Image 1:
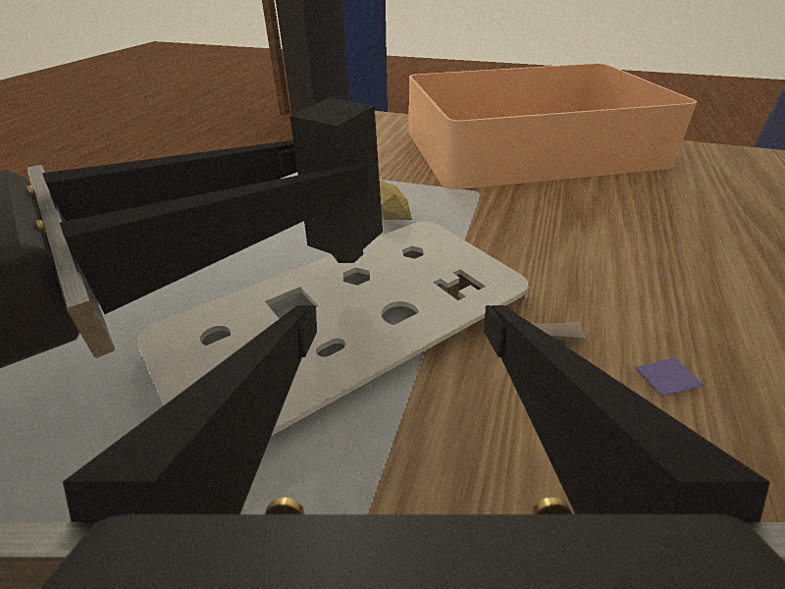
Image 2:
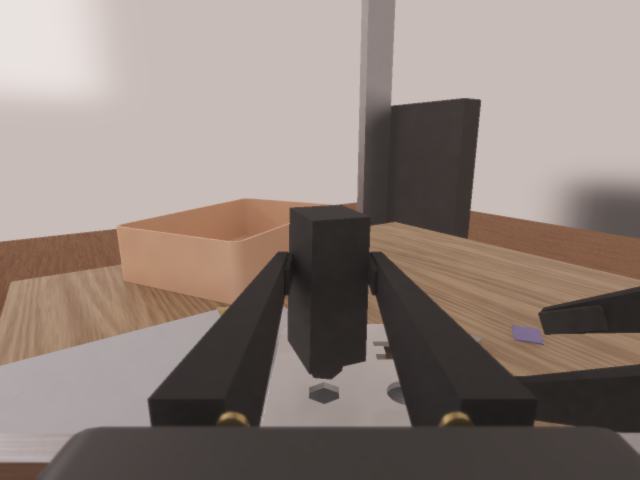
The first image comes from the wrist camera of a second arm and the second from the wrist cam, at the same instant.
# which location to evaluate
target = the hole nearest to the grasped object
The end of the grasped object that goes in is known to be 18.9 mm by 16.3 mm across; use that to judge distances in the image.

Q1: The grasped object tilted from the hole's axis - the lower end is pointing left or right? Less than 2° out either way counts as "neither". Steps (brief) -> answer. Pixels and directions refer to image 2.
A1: Lower end at (324, 369)
50 mm back along its center line: (326, 279)
If it were straight, that would be at (324, 278)
The difference has a component of 2.1 px right
At about 2.07 px/mm, that's 2.1 / 2.07 = 1.0 mm
Its top leans asin(1.0 / 50) = 1° that way, so its lower end points left
Answer: neither
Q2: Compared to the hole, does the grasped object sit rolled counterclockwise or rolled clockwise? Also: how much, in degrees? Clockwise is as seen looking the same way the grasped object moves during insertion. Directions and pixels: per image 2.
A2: 23° counterclockwise
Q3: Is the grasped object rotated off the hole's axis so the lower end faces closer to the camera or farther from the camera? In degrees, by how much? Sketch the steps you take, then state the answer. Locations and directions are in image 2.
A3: If it were straight, the grasped object would be seen about 57° from end-on
It's seen about 56° from end-on
Its top leans 57 - 56 = 1° closer to the camera, so its lower end points farther from the camera
Answer: 1° farther
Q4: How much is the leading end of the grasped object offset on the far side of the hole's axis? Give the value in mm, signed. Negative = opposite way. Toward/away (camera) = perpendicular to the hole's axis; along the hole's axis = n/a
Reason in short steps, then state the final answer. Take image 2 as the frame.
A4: Image 2: lower end at (324, 369), hole at (324, 392)
Image 1: lower end at (347, 255), hole at (356, 276)
Let g be the gap along the axis, d the offset away from image 2's camera, and s the offset to the right in image 2
s ≈ 0.1 mm
In image 2 it looks 11.0 mm out along the axis: 0.81 g + 0.59 d = 11.0
In image 1 it looks -4.5 mm across the axis (right is positive): 0.86 d + 0.5 s = -4.5
Solving: g = 17.4 mm, d = -5.3 mm
Answer: -5.3
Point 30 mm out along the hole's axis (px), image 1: (353, 233)
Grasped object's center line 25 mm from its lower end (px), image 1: (343, 218)
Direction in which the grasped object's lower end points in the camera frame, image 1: [0.02, 0.77, 0.64]
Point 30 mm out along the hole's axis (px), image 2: (324, 342)
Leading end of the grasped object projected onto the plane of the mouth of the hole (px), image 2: (324, 398)
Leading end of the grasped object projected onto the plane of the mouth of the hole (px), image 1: (349, 279)
